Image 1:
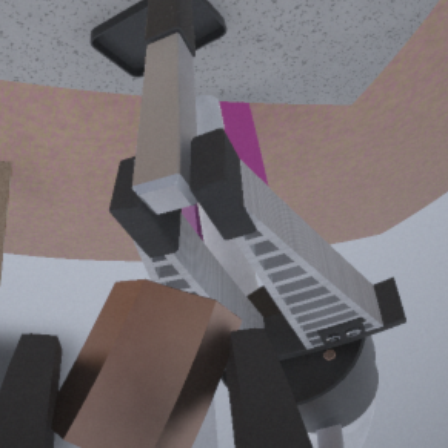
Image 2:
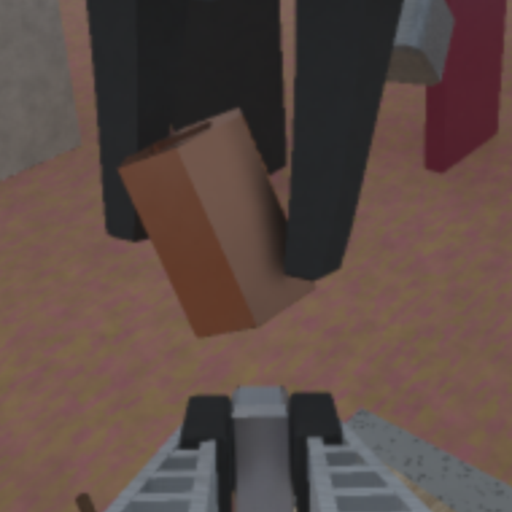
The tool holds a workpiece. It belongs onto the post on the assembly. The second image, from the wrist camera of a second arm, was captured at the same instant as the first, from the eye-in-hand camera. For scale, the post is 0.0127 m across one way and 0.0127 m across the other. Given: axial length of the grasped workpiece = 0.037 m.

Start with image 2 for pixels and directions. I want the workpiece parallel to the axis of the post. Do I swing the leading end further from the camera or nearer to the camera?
nearer

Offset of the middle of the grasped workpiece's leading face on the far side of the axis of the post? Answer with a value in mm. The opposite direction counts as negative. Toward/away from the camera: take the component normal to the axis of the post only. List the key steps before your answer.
Image 2: leading end at (255, 301), post at (260, 395)
Image 1: leading end at (178, 301), post at (165, 200)
Let g be the gap along the axis, d the offset away from image 2's camera, and s the offset to the right in image 2
s ≈ -0.2 mm
In image 2 it looks 18.2 mm out along the axis: 0.91 g + 0.41 d = 18.2
In image 1 it looks 23.7 mm out along the axis: 0.8 g - 0.53 d - 0.28 s = 23.7
Solving: g = 23.9 mm, d = -8.6 mm
Answer: -8.6

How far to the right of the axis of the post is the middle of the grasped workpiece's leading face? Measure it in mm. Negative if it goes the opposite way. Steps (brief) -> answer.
Leading end at (255, 301), post at (260, 395)
Gap along the axis ≈ 23.8 mm
Pushed straight on, it lands at (259, 413)
Its miss has a component of 0.9 px to the left
Scale that way ≈ 4.72 px/mm
Offset = 0.9 / 4.72 = 0.2 mm
Answer: -0.2

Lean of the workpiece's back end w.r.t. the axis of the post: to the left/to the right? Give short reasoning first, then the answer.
Leading end at (255, 301)
30 mm back along its center line: (195, 168)
If it were straight, that would be at (249, 155)
The difference has a component of 54.5 px to the left
At about 5.03 px/mm, that's 54.5 / 5.03 = 10.8 mm
Its back end leans asin(10.8 / 30) = 21° that way, so its leading end points to the right
Answer: left
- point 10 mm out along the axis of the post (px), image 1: (164, 234)
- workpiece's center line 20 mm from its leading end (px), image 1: (143, 381)
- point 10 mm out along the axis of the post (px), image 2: (258, 351)
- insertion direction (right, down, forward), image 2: [0.04, 0.99, 0.11]
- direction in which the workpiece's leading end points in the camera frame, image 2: [0.40, 0.91, 0.13]
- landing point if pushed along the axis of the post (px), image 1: (180, 218)

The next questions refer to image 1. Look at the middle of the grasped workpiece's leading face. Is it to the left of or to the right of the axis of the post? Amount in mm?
right, 3.6 mm

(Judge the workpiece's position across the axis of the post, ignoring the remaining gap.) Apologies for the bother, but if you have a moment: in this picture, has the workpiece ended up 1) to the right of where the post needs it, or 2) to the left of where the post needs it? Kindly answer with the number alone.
1
